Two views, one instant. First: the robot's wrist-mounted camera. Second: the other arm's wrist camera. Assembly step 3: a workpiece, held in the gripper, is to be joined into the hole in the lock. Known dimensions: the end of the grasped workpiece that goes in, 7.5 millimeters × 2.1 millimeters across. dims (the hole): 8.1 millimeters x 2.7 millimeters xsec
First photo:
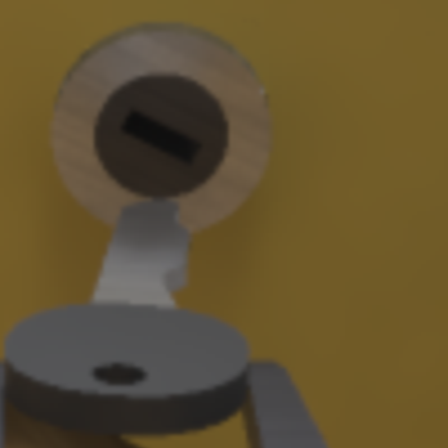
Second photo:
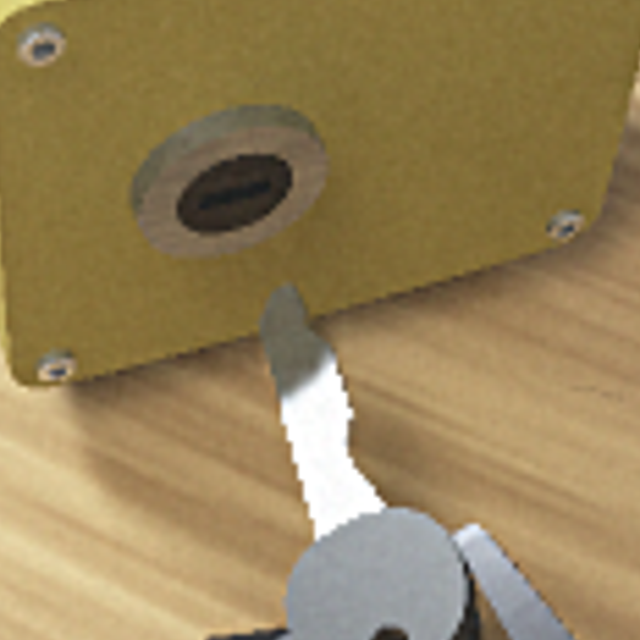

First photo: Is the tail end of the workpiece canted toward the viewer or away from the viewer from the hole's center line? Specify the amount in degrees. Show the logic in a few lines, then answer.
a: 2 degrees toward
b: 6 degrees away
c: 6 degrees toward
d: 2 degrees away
If it were straight, the workpiece would be seen about 24° from end-on
It's seen about 18° from end-on
Its tail end leans 24 - 18 = 6° toward the viewer, so its tip points away from the viewer
Answer: c

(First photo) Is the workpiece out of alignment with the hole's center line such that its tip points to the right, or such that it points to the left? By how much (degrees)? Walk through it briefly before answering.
Tip at (165, 209)
30 mm back along its center line: (136, 322)
If it were straight, that would be at (170, 359)
The difference has a component of 32.7 px to the left
At about 12.6 px/mm, that's 32.7 / 12.6 = 2.6 mm
Its tail end leans asin(2.6 / 30) = 5° that way, so its tip points to the right
Answer: 5 degrees right

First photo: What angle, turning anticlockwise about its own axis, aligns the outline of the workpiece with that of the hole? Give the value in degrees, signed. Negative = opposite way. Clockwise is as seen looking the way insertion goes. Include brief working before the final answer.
Across its tip, its midline runs from (153, 209) to (177, 210)
Matched to the hole, that would run from (154, 204) to (175, 215)
So it's rolled about 26° anticlockwise
Answer: -26

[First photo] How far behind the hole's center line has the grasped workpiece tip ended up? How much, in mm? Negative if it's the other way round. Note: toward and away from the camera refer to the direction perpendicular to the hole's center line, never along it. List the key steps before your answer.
The first photo: tip at (165, 209), hole at (161, 136)
The second photo: tip at (286, 291), hole at (234, 194)
Let g be the gap along the axis, d the offset away from the first photo's camera, and s the offset to the right in the first photo
s ≈ 0.1 mm
In the first photo it looks 6.9 mm out along the axis: 0.36 g + 0.93 d = 6.9
In the second photo it looks 11.8 mm out along the axis: 0.83 g + 0.55 d - 0.14 s = 11.8
Solving: g = 12.5 mm, d = 2.6 mm
Answer: 2.6
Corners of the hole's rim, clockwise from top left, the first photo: (131, 108), (203, 143), (190, 164), (119, 130)
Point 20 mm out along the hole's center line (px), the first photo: (164, 216)
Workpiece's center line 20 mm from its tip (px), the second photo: (331, 443)
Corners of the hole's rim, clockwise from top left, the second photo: (200, 195), (270, 177), (269, 192), (199, 210)
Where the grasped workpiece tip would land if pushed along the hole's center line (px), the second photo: (246, 203)
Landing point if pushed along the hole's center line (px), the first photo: (163, 160)

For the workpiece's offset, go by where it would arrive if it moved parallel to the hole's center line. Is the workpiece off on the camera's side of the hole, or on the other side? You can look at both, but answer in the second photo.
the other side
